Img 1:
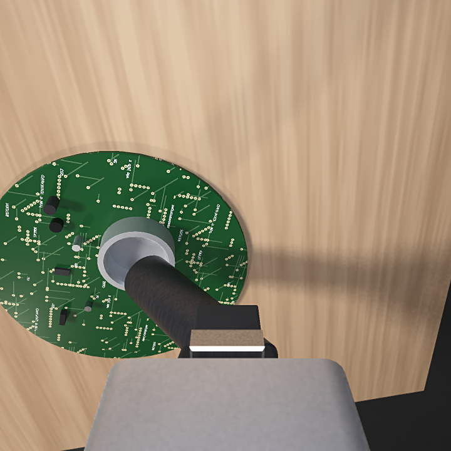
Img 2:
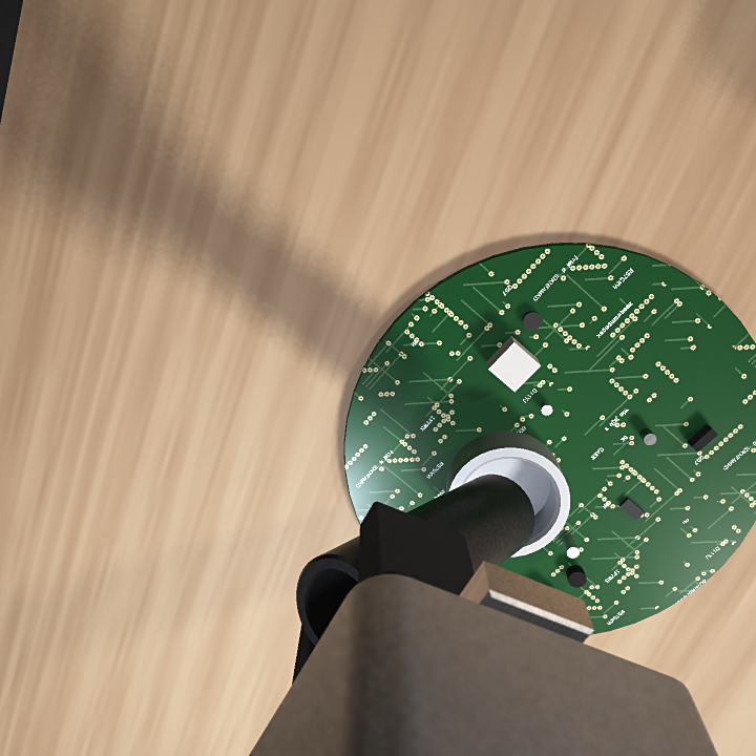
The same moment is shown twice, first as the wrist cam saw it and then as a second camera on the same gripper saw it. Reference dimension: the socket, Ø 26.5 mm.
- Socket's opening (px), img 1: [136, 263]
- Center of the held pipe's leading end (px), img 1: [147, 278]
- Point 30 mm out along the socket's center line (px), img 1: [132, 310]
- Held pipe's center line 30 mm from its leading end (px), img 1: [186, 313]
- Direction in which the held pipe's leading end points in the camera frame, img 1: [-0.62, -0.35, 0.70]
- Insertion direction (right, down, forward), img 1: [-0.11, -0.54, 0.83]
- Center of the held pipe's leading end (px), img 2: [496, 514]
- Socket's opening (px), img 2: [508, 503]
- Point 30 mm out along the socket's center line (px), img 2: [522, 563]
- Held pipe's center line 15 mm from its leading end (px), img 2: [470, 530]
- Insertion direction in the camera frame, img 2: [0.05, -0.31, 0.95]
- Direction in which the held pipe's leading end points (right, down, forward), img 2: [0.56, -0.11, 0.82]
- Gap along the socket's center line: 10.7 mm
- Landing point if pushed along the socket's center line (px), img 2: [492, 495]
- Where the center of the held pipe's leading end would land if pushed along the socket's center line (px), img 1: [148, 262]

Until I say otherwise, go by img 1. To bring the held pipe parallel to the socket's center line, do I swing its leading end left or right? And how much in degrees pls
Right, 30°

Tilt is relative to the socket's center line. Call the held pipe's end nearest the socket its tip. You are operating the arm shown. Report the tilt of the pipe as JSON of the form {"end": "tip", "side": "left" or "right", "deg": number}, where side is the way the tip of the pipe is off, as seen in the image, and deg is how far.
{"end": "tip", "side": "left", "deg": 30}

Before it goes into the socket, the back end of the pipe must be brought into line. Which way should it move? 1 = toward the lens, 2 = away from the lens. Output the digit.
2
